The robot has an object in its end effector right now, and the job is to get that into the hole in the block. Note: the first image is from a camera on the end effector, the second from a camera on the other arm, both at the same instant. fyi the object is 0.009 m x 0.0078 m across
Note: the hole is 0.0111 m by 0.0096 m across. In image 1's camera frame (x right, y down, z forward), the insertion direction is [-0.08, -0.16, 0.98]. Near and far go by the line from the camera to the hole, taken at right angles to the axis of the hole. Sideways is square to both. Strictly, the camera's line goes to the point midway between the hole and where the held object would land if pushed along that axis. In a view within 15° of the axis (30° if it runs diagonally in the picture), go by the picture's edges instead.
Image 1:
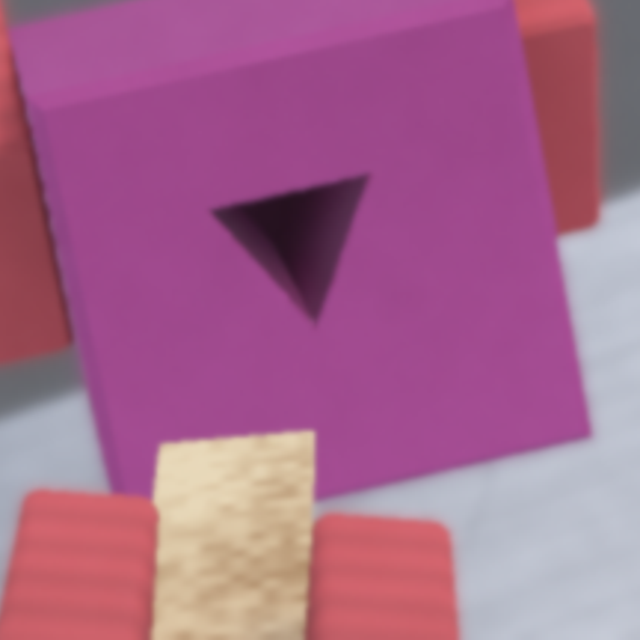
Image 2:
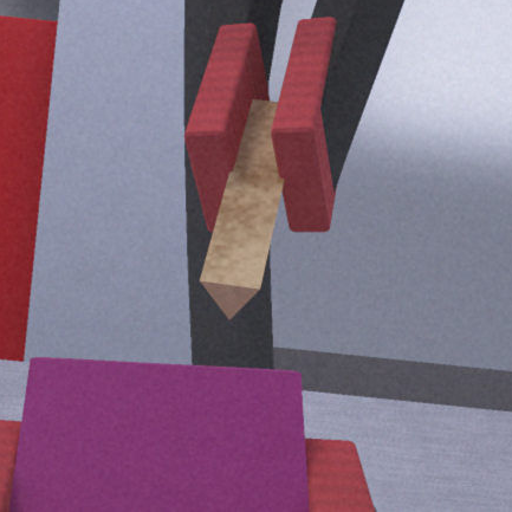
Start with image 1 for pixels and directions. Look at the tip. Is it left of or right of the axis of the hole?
Left

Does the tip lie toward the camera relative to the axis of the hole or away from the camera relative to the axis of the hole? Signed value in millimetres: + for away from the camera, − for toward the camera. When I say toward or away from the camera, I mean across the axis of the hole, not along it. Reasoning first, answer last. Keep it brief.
Image 1: tip at (242, 478), hole at (298, 237)
Image 2: tip at (229, 296), hole at (167, 418)
Let g be the gap along the axis, d the offset away from image 1's camera, and s the offset to the right in image 1
s ≈ -9.5 mm
In image 1 it looks 10.5 mm out along the axis: 0.33 g + 0.94 d + 0.07 s = 10.5
In image 2 it looks 18.4 mm out along the axis: 0.84 g - 0.53 d + 0.12 s = 18.4
Solving: g = 25.2 mm, d = 3.0 mm
Final answer: 3.0

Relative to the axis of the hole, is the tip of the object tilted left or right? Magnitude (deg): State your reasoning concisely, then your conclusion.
Tip at (242, 478)
10 mm back along its center line: (237, 563)
If it were straight, that would be at (268, 546)
The difference has a component of 35.6 px left
At about 18.23 px/mm, that's 35.6 / 18.23 = 2.0 mm
Its tail end leans asin(2.0 / 10) = 12° that way, so its tip points right
Final answer: Right, 12 degrees

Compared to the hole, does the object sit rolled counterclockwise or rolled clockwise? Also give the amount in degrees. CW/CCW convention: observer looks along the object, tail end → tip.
Clockwise, 4 degrees
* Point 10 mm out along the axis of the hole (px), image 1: (323, 283)
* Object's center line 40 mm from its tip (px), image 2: (270, 132)
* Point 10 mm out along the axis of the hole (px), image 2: (170, 356)
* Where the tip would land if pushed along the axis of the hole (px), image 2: (230, 443)
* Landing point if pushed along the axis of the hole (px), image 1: (188, 338)

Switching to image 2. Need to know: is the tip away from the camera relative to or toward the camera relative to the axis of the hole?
Away

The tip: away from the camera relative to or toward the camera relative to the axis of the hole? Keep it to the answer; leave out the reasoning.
Away
